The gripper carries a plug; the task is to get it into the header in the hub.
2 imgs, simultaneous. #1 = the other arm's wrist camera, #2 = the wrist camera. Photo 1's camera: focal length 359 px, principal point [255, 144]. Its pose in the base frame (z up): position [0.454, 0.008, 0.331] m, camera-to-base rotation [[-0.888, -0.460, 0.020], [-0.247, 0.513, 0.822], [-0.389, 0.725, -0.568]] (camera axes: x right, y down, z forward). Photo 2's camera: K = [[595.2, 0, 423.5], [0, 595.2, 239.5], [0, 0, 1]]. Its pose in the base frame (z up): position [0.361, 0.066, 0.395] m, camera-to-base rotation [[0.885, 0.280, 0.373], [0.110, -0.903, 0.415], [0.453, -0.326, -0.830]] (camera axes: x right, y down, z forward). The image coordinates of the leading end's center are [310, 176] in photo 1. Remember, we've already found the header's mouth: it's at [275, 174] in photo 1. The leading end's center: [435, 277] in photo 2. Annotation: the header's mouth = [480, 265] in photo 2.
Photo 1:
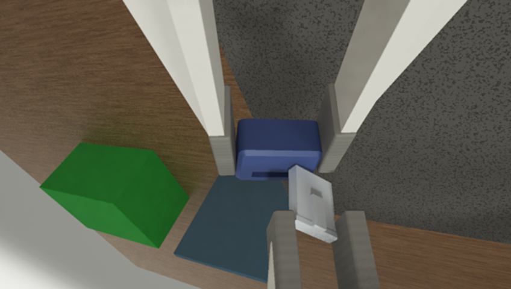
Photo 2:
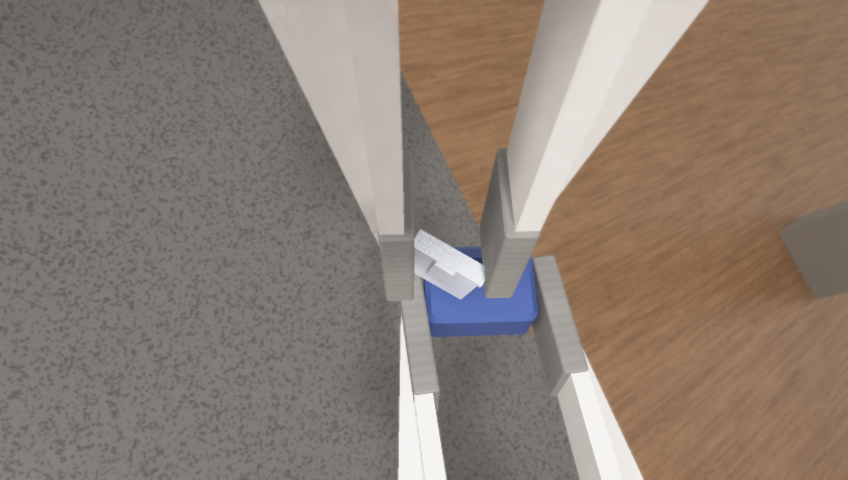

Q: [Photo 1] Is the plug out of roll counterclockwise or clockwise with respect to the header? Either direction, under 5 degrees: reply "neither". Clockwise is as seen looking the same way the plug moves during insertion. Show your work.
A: Across its leading end, its midline runs from [292, 166] to [327, 185]
Matched to the header, that would run from [287, 173] to [333, 178]
So it's rolled about 30° clockwise
Answer: Clockwise

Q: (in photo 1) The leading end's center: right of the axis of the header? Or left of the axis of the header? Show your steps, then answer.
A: Leading end at [310, 176], header at [275, 174]
Gap along the axis ≈ 2.8 mm
Pushed straight in, it lands at [309, 170]
Its miss has a component of 34.7 px right
Scale that way ≈ 2.44 px/mm
Offset = 34.7 / 2.44 = 14.2 mm
Answer: Right

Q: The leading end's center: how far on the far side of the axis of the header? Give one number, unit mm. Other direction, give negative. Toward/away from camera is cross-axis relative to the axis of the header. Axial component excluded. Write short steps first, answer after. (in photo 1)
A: Photo 1: leading end at [310, 176], header at [275, 174]
Photo 2: leading end at [435, 277], header at [480, 265]
Let g be the gap along the axis, d the offset away from photo 1's camera, and s the offset to the right in photo 1
s ≈ 14.2 mm
In photo 1 it looks 1.7 mm out along the axis: 0.9 g + 0.44 d - 0.02 s = 1.7
In photo 2 it looks -6.6 mm out along the axis: 0.39 g + 0.78 d - 0.49 s = -6.6
Solving: g = 2.6 mm, d = -0.9 mm
Answer: -0.9

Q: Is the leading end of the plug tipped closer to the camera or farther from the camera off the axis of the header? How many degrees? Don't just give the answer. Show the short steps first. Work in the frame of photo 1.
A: If it were straight, the plug would be seen about 65° from end-on
It's seen about 53° from end-on
Its rear end leans 65 - 53 = 12° closer to the camera, so its leading end points farther from the camera
Answer: 12 degrees farther

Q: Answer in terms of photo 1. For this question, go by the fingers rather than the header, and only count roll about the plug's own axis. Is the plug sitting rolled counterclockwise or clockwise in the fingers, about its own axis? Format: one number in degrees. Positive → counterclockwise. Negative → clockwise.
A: -31
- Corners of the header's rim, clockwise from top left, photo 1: [252, 171], [299, 172], [296, 177], [251, 177]
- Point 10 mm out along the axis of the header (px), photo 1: [276, 197]
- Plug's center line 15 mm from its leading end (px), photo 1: [312, 208]
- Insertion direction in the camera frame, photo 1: [-0.04, -0.85, 0.52]
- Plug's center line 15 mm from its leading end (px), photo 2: [444, 265]
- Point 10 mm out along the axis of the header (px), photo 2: [483, 252]
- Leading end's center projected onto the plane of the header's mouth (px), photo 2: [435, 280]
